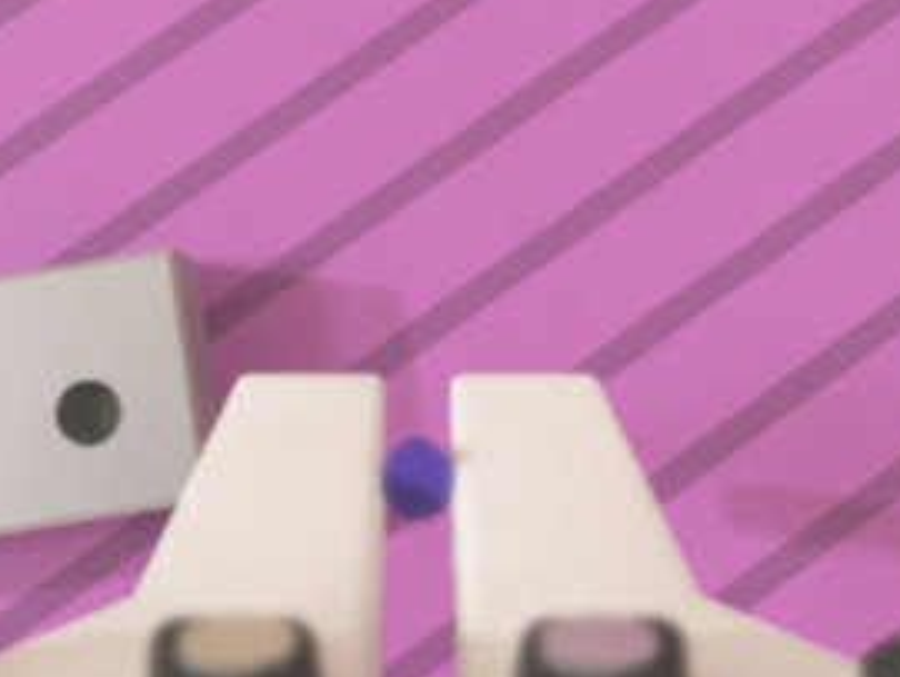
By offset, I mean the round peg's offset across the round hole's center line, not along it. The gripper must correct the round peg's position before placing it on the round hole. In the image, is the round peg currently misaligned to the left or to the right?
To the right

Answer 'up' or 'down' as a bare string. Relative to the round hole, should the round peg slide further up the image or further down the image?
up

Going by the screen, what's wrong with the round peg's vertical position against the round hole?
It's low
